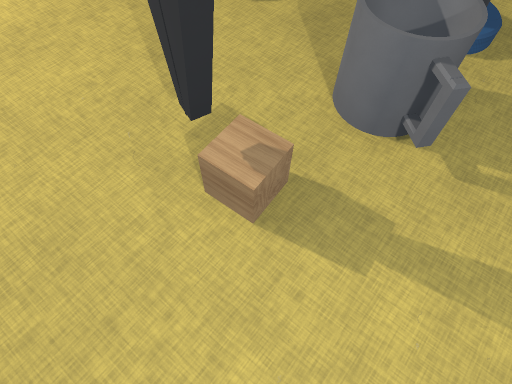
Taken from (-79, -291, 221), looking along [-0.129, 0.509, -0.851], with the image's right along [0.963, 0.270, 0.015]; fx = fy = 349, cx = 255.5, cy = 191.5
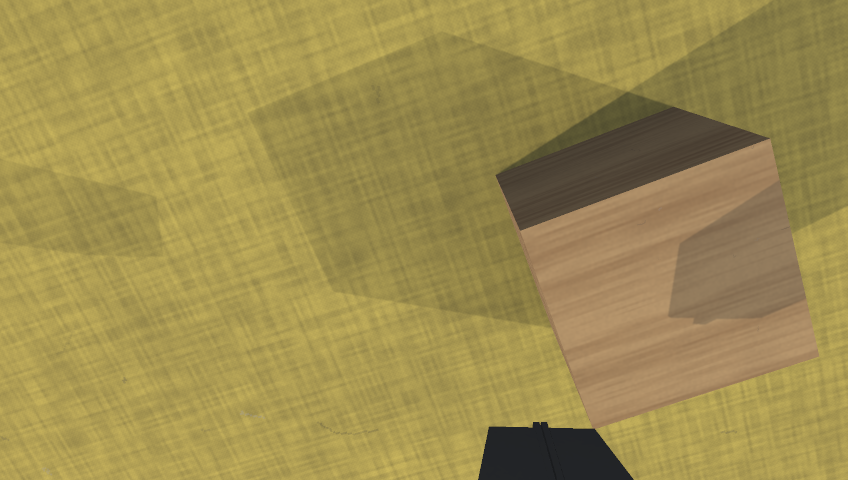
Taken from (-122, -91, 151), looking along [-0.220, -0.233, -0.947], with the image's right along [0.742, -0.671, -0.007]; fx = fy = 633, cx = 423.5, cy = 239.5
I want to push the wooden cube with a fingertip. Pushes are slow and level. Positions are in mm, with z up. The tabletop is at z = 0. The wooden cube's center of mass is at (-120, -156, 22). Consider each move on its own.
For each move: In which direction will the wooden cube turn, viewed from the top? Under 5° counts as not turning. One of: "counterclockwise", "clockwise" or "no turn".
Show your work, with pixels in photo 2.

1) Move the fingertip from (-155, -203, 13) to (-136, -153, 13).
Center of mass: (636, 254)
Path: (624, 451) to (562, 276)
Looking along the push, its line passes 16 mm left of the center of mass.
Pushing on the left turns it clockwise.
Answer: clockwise

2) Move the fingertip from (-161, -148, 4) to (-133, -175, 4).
Center of mass: (636, 254)
Path: (466, 308) to (617, 313)
Looking along the push, its line passes 22 mm right of the center of mass.
Pushing on the right turns it counterclockwise.
Answer: counterclockwise

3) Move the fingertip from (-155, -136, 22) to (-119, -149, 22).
Center of mass: (636, 254)
Path: (454, 292) to (622, 226)
Looking along the push, its line passes 7 mm left of the center of mass.
Pushing on the left turns it clockwise.
Answer: clockwise
